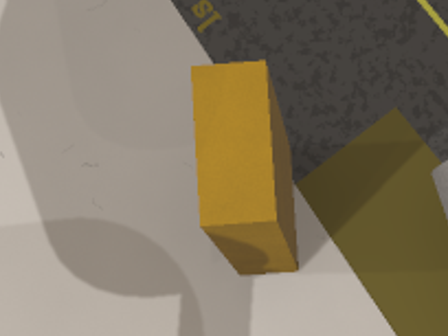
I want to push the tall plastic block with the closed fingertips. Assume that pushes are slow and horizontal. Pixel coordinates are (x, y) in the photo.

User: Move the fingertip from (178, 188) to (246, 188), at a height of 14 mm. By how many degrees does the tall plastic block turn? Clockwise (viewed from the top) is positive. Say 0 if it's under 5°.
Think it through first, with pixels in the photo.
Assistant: In the photo, it goes mostly right.
The center of mass is at (251, 181). Projected to the push's height, it's at (261, 203).
The push's line passes above the center of mass.
Pushing right, above the center of mass, turns it clockwise.
Answer: 21
